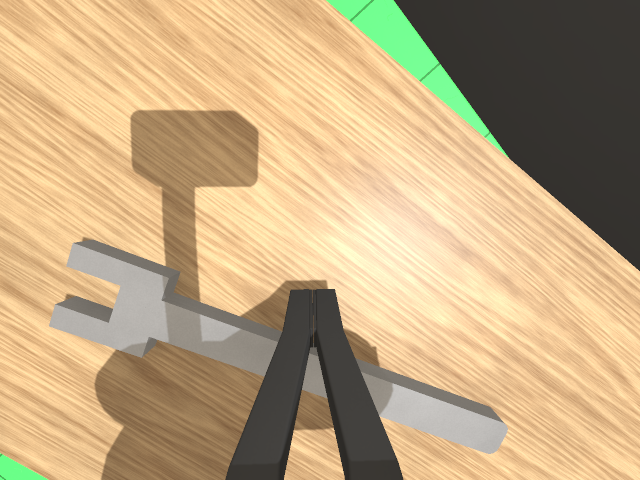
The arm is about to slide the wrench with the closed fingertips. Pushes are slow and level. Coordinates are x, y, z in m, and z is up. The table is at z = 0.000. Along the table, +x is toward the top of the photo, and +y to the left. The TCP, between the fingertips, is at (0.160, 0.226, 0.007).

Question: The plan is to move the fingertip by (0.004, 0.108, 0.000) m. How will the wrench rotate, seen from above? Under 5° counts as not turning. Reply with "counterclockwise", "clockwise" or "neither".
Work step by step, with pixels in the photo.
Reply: The push goes from (312, 298) to (89, 293).
In the photo, it goes mostly left.
The center of mass is at (277, 354).
The push's line passes above the center of mass.
Pushing left, above the center of mass, turns it counterclockwise.
Answer: counterclockwise
